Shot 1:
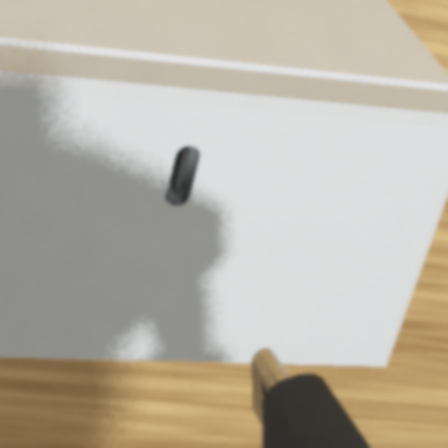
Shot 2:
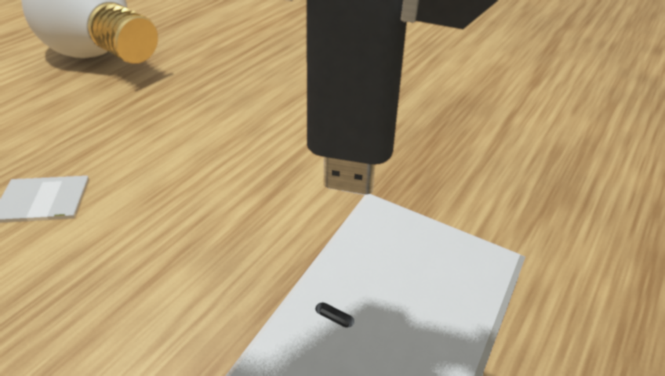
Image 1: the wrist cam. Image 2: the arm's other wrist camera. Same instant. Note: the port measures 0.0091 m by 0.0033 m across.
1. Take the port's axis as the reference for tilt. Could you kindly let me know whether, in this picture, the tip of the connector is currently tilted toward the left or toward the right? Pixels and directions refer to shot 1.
The tip is tilted toward the left.

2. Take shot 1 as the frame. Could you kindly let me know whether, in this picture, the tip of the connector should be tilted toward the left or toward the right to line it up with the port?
The tip should be tilted toward the right.

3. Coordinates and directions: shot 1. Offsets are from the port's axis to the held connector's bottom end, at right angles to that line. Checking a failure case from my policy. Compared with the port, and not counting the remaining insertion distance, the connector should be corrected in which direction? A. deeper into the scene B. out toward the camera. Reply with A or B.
B

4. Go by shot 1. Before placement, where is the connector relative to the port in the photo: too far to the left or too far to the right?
It's too far to the right.

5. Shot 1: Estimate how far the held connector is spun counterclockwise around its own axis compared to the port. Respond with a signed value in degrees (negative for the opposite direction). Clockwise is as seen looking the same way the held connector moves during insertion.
14.3

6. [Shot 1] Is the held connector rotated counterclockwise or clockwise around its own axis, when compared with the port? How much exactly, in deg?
counterclockwise, 14.3°
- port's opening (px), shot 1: x=182, y=176
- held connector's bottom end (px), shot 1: x=262, y=379
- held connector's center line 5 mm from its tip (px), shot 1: x=283, y=413
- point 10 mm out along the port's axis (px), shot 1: x=199, y=223
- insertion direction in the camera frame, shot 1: [-0.22, -0.43, 0.88]
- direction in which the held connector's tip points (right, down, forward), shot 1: [-0.36, -0.37, 0.86]
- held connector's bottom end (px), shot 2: x=348, y=188
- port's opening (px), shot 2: x=334, y=314
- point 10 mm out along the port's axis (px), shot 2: x=336, y=286
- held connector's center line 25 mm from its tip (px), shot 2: x=355, y=34
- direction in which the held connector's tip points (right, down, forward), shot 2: [-0.03, 0.83, 0.55]
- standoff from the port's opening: 35.4 mm
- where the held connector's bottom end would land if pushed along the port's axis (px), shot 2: x=339, y=311
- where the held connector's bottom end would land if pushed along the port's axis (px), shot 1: x=191, y=180

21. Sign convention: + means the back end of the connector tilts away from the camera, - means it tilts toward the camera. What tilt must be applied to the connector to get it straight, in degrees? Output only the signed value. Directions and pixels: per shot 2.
-9.1

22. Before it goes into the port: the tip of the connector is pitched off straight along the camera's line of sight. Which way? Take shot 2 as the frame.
Toward the lens
